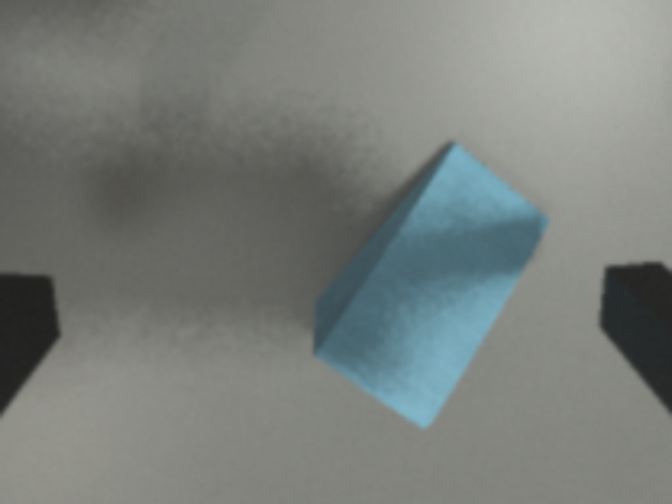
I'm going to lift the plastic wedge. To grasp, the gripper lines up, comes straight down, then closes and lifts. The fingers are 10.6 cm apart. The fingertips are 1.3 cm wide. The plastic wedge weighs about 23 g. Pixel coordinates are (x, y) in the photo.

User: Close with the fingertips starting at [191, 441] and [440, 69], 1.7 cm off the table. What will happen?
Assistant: The fingers miss it, and close on air.
